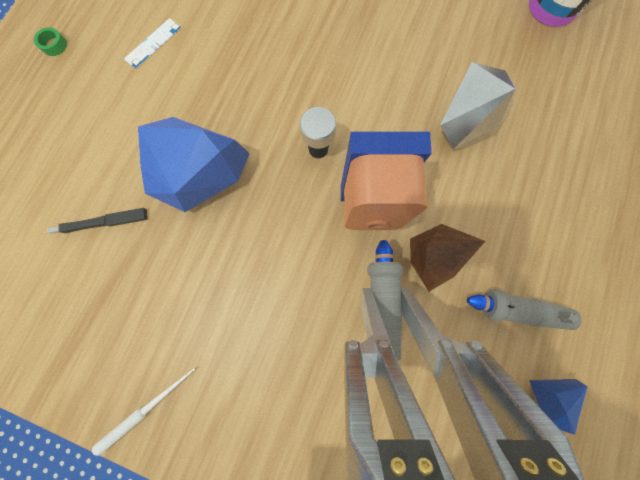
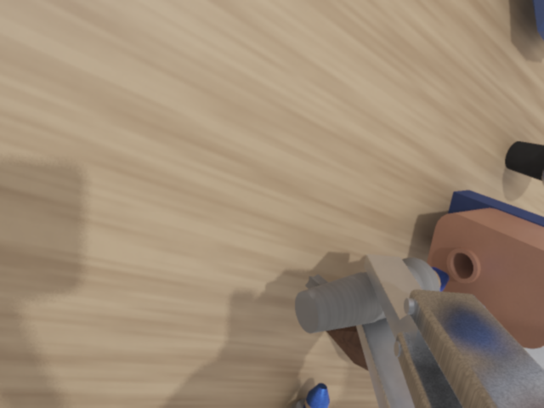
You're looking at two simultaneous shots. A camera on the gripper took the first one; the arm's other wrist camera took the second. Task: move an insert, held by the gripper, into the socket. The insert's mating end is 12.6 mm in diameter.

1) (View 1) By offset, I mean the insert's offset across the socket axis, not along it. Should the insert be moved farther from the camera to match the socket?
No
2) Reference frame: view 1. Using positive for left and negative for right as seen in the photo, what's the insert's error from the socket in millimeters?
-4.3 mm
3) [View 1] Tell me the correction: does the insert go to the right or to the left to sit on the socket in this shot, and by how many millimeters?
To the left, 4.3 millimeters
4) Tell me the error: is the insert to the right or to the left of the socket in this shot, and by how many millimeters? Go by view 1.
To the right, 4.3 millimeters
